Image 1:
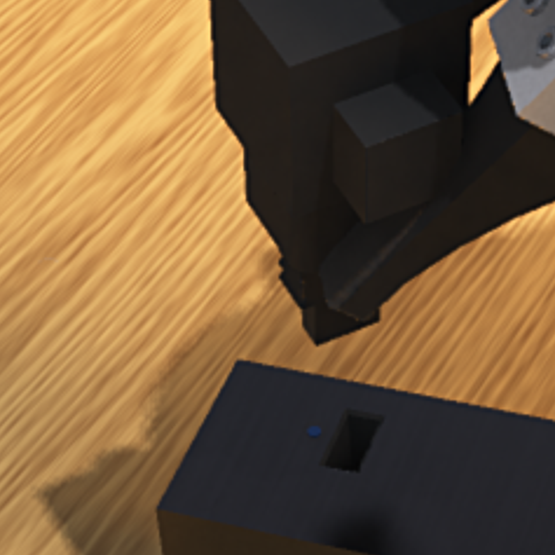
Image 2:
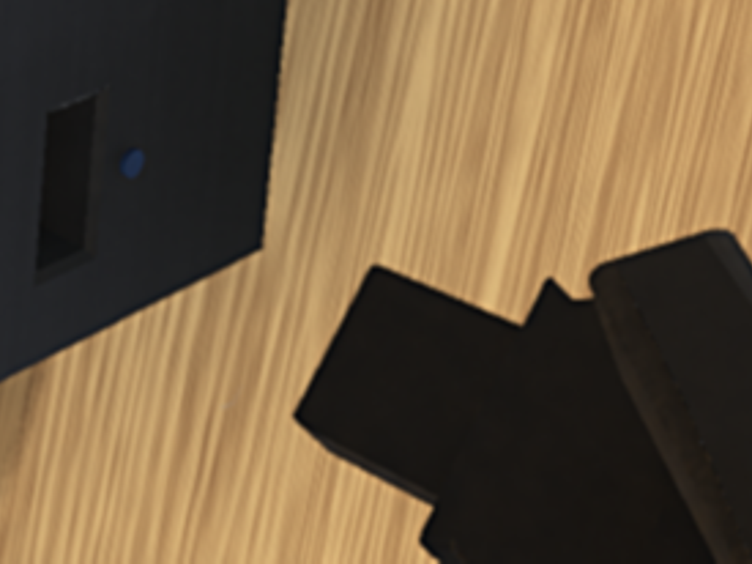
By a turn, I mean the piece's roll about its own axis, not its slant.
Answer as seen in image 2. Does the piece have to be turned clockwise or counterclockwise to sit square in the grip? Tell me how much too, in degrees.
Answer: clockwise, 18°
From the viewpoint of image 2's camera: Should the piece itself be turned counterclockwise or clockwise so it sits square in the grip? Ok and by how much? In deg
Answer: clockwise, 18°
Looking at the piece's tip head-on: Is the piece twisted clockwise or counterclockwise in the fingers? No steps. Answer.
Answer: clockwise
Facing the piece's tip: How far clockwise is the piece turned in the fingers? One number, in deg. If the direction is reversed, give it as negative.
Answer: 18
